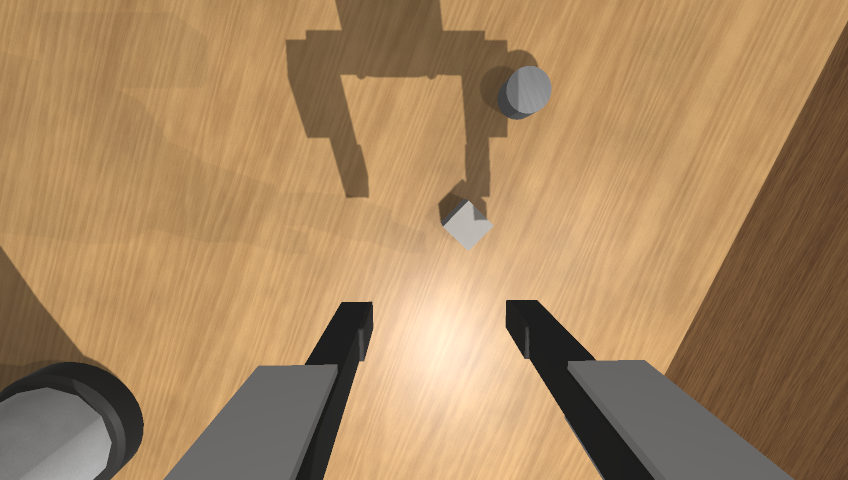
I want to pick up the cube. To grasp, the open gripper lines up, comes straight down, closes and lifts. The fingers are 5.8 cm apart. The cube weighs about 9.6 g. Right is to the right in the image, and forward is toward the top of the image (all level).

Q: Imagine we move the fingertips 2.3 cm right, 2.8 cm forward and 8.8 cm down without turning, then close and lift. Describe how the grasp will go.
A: It's held firmly, and lifts cleanly.

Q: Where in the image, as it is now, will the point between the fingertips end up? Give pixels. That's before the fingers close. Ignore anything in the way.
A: (466, 224)

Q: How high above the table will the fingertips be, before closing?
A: 0.2 cm
